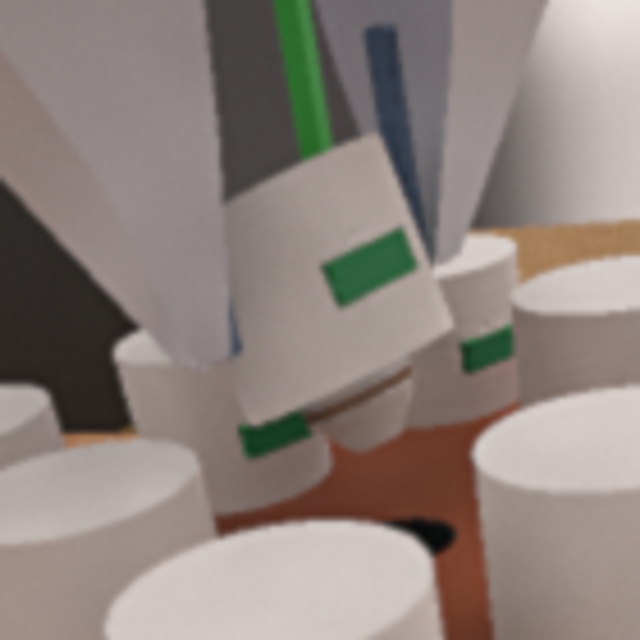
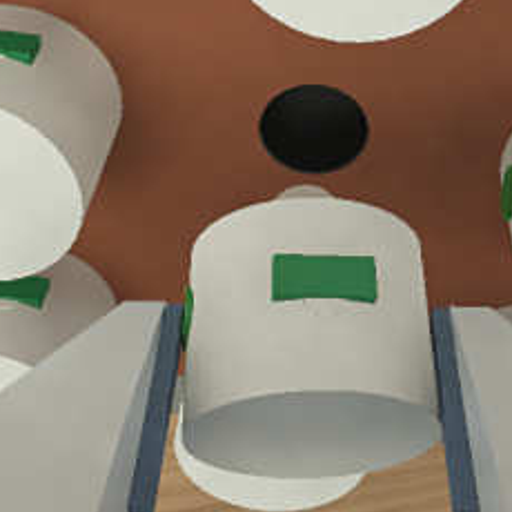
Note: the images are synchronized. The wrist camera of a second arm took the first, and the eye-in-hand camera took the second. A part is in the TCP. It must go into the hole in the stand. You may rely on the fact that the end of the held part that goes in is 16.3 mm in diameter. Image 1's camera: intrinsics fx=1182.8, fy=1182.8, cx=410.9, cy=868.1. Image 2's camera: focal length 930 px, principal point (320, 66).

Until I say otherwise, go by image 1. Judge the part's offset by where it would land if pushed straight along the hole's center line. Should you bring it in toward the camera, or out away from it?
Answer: In toward the camera

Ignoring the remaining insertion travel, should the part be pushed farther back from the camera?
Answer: No.

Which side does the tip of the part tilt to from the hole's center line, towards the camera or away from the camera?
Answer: Towards

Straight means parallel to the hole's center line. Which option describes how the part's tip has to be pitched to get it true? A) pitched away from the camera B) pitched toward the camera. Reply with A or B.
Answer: A

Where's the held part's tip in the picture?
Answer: (379, 441)

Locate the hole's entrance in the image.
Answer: (399, 541)

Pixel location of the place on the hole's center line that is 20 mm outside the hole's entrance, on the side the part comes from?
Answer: (377, 404)

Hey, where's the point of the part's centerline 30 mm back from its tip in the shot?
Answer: (283, 220)

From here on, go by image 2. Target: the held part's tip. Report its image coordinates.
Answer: (304, 199)

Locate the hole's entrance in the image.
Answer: (313, 130)

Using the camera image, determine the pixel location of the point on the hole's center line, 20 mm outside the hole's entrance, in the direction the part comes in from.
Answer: (307, 215)

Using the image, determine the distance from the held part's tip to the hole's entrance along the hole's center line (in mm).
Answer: 14.4 mm

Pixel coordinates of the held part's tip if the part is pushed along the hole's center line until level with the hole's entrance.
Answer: (309, 139)

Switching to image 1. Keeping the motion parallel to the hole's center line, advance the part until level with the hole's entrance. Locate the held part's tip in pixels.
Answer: (395, 537)
